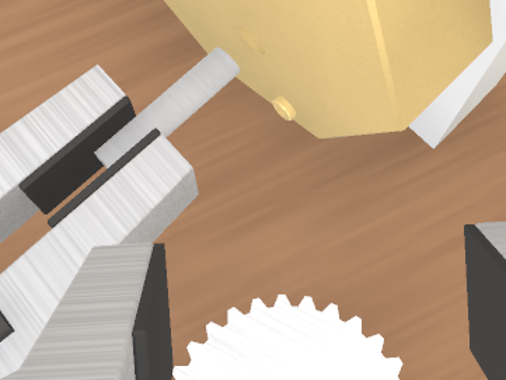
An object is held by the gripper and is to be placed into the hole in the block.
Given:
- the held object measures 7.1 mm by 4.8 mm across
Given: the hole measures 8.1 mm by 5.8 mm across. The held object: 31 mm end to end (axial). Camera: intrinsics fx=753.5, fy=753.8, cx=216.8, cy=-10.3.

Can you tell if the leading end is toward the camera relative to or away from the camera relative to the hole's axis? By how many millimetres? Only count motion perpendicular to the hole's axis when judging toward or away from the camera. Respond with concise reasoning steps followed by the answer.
Leading end at [228, 59], hole at [251, 39]
Gap along the axis ≈ 6.2 mm
Pushed straight in, it lands at [251, 40]
Its miss has a component of 0.1 px away from the camera
Scale that way ≈ 1.53 px/mm
Offset = 0.1 / 1.53 = 0.1 mm
=> Away, 0.1 mm
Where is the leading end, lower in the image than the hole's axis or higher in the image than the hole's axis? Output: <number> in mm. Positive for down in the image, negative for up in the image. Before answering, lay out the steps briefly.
Leading end at [228, 59], hole at [251, 39]
Gap along the axis ≈ 6.2 mm
Pushed straight in, it lands at [251, 40]
Its miss has a component of 0.1 px down in the image
Scale that way ≈ 4.96 px/mm
Offset = 0.1 / 4.96 = 0.0 mm
=> 0.0
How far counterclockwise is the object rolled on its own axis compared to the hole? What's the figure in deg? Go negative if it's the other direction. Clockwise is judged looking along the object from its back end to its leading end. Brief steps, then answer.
Across its leading end, its midline runs from [216, 48] to [240, 70]
Matched to the hole, that would run from [216, 48] to [240, 70]
So it's rolled about 0°
=> 0
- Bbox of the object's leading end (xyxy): [216, 46, 240, 72]
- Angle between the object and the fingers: 1 deg
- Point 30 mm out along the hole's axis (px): [136, 137]
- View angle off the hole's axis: 72 deg
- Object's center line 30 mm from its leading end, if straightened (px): [111, 159]
